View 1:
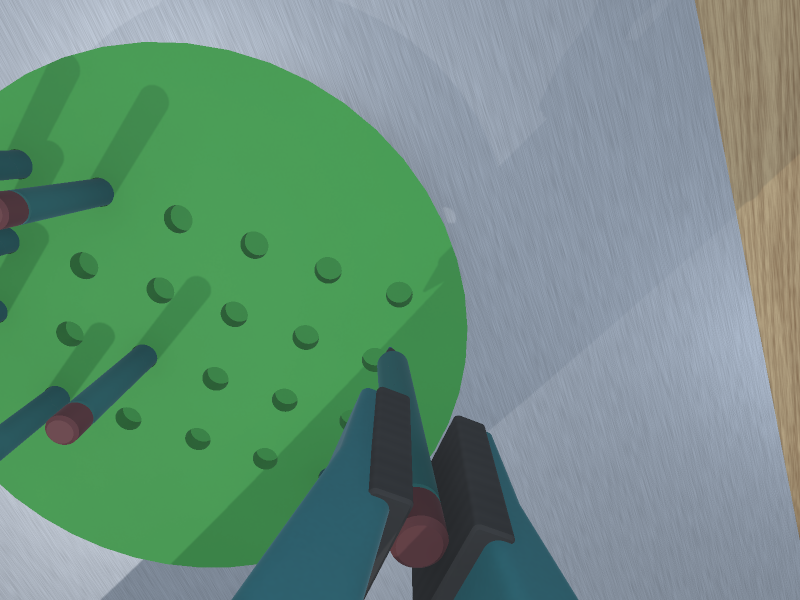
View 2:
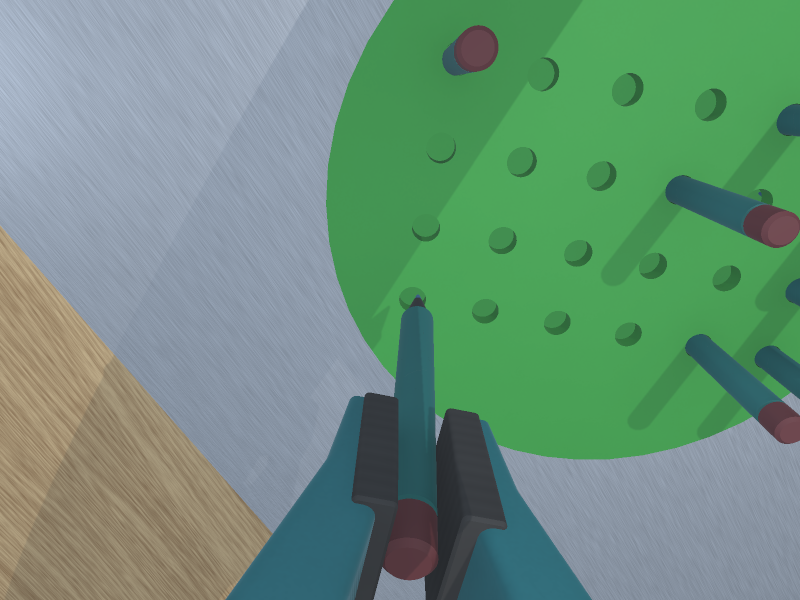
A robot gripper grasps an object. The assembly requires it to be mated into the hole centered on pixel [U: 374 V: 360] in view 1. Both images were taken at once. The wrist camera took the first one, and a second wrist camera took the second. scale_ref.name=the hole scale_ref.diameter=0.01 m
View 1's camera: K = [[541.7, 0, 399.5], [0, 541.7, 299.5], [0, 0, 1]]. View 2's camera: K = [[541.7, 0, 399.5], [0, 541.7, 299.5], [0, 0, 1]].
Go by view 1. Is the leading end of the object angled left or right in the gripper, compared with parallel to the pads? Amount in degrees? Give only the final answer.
left, 1°
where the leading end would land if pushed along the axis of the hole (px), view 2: (417, 270)
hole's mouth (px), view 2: (426, 227)

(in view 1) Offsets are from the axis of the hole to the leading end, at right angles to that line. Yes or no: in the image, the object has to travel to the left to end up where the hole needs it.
Yes

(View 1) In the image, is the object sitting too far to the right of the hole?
Yes
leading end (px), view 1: (390, 348)
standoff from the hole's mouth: 0.0256 m

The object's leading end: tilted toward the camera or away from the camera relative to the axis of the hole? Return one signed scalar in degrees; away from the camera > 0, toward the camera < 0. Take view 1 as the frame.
4

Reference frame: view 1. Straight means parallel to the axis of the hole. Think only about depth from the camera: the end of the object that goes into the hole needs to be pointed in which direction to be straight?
Toward the camera
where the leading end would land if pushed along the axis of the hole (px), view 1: (389, 323)
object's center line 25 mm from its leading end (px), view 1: (394, 375)

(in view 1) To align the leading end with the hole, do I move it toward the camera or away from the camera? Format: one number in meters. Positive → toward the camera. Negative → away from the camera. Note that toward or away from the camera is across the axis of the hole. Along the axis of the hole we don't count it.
-0.0150

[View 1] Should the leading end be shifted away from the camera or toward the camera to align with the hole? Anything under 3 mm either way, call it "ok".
away
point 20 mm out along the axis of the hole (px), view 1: (373, 382)
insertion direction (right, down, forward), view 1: [-0.03, -0.28, 0.96]
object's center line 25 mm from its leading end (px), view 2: (416, 333)
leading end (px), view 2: (418, 295)
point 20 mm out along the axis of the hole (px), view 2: (427, 243)

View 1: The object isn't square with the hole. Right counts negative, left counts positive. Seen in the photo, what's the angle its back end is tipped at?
-2°

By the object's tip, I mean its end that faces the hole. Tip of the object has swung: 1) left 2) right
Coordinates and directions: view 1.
1

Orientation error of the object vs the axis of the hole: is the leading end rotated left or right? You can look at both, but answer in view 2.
right
